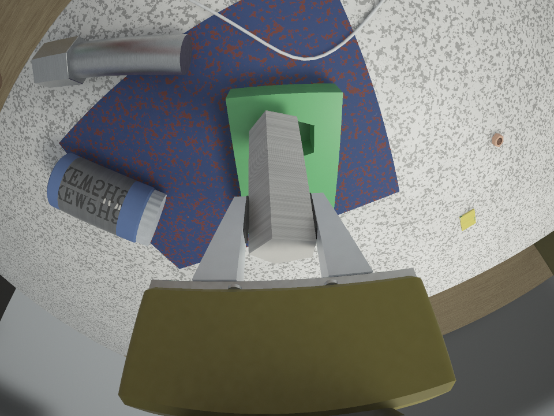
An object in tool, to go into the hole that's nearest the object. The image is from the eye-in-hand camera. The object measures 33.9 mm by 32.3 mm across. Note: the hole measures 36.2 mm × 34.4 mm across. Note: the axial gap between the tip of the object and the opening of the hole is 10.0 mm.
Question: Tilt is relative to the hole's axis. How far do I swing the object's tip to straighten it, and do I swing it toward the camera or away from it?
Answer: 18.6°, away from the camera
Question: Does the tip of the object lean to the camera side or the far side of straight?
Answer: It leans to the camera side, by 18.6°.
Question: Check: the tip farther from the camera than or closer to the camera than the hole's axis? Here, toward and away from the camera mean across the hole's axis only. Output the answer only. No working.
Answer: Closer
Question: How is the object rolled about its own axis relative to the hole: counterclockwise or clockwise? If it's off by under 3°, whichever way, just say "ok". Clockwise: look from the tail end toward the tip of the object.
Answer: ok
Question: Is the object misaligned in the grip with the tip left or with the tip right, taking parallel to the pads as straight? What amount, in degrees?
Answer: Left, 1.3°
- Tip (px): (275, 129)
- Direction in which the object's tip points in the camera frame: [-0.05, -0.85, 0.53]
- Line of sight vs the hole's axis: 26.3°
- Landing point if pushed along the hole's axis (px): (275, 123)
